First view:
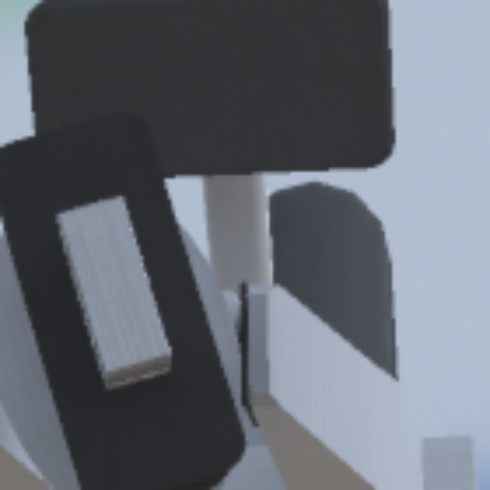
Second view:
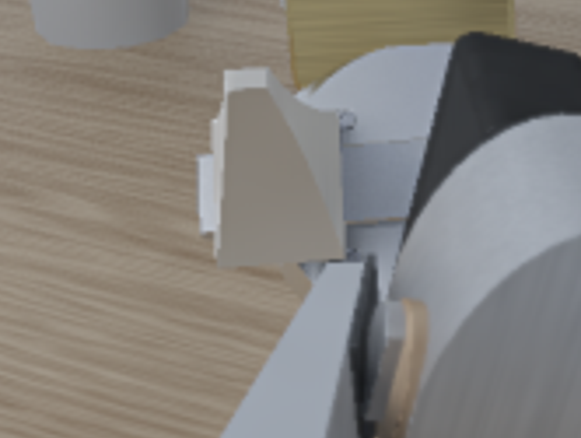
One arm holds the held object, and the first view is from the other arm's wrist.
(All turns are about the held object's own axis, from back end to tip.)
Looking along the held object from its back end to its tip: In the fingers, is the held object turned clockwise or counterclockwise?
clockwise
